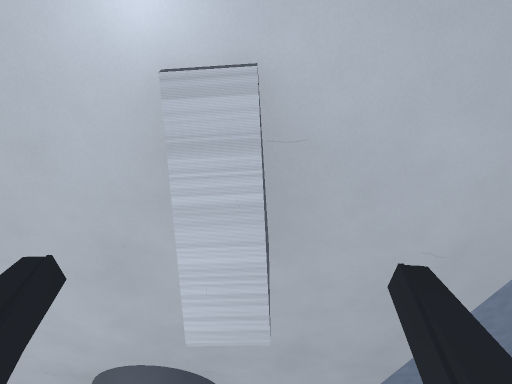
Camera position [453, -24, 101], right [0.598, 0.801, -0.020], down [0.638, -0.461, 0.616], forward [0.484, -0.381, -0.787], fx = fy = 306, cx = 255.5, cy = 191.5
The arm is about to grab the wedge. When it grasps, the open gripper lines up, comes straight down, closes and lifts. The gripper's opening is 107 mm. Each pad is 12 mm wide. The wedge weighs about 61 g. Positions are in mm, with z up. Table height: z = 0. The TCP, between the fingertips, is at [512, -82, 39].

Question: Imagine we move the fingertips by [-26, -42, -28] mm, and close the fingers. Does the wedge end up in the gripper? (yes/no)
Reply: no

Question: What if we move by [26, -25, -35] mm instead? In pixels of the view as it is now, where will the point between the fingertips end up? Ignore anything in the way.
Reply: [227, 257]

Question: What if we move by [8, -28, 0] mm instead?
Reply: [181, 308]
